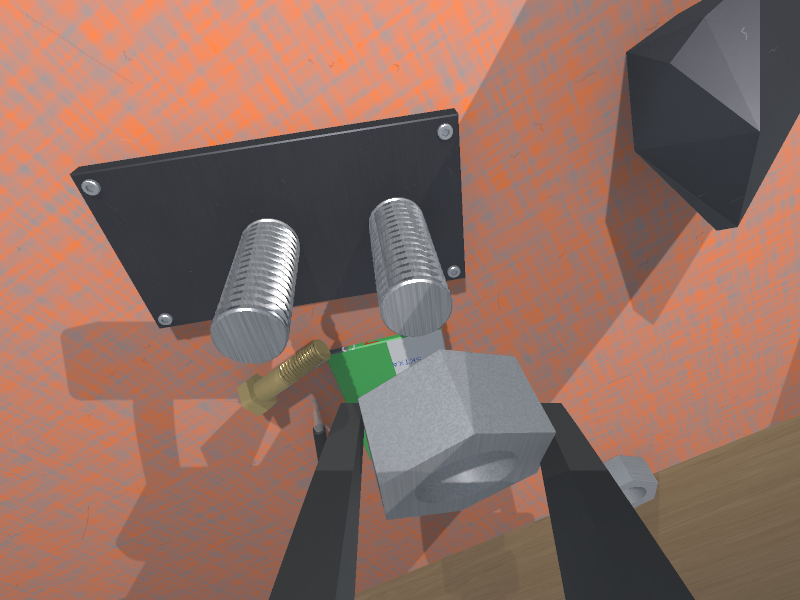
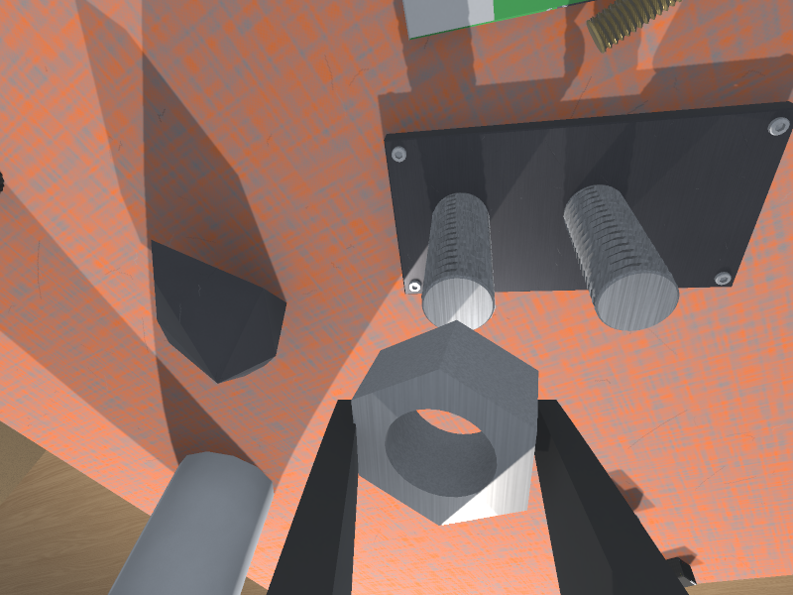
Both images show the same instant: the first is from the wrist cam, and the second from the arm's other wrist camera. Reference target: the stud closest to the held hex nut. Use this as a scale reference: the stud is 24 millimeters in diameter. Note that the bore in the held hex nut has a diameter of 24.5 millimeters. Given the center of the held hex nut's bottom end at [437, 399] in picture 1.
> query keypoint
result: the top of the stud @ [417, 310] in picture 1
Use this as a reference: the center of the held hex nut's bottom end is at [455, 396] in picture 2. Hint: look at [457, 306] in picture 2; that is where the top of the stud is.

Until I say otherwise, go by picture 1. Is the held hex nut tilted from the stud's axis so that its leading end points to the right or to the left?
Left

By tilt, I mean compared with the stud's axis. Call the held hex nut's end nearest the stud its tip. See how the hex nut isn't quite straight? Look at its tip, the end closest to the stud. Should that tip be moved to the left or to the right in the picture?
Right

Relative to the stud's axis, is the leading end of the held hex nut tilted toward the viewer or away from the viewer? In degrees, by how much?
Toward, 12.3 degrees

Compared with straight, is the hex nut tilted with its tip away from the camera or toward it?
It's tilted with its tip toward the camera.
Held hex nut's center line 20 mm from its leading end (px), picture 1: [466, 476]
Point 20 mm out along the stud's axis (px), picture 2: [456, 350]
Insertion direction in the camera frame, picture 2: [0.12, -0.60, 0.79]
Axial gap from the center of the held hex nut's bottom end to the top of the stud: 36.5 mm
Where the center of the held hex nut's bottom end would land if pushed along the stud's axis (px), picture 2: [457, 306]
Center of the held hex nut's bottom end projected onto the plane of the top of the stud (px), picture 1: [416, 310]
